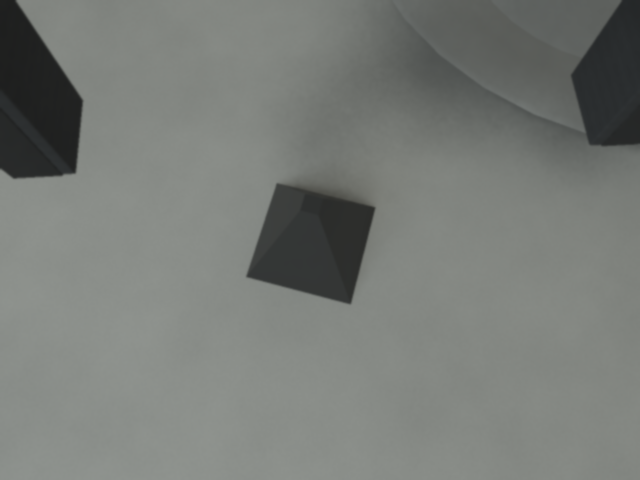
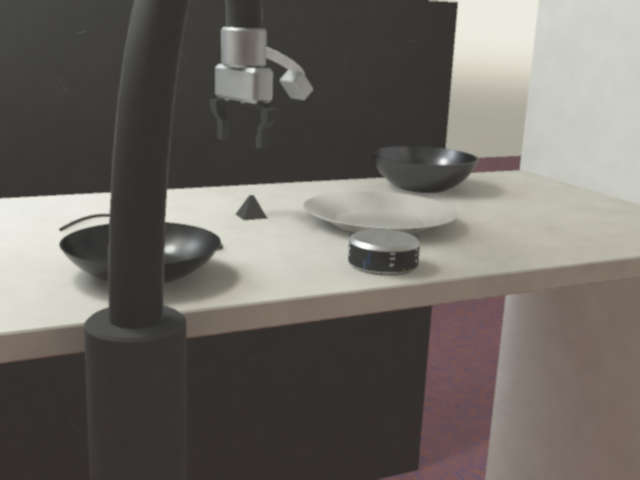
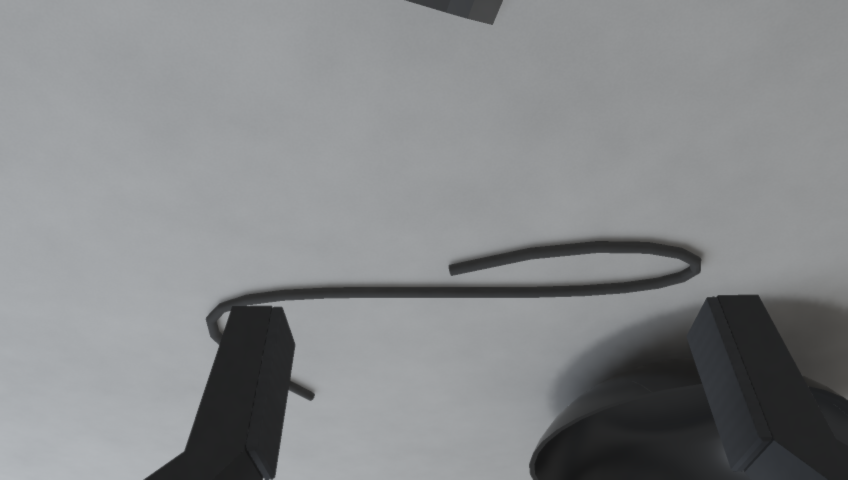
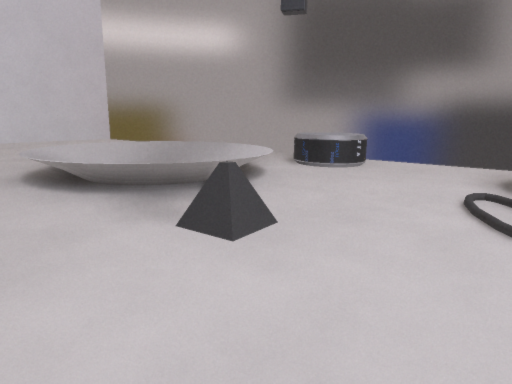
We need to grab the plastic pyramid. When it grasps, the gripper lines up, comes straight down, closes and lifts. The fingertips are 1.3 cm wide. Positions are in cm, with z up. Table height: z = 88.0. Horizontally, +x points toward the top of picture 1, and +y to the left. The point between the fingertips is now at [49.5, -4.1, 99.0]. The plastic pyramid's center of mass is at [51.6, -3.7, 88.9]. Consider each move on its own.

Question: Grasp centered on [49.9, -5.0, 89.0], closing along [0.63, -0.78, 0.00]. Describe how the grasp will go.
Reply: It slips out of the fingers as they lift.

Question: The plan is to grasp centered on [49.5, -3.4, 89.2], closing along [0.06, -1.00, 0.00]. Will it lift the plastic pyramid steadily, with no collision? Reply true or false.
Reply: false

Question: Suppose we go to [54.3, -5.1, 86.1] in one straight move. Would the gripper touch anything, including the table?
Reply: Yes.
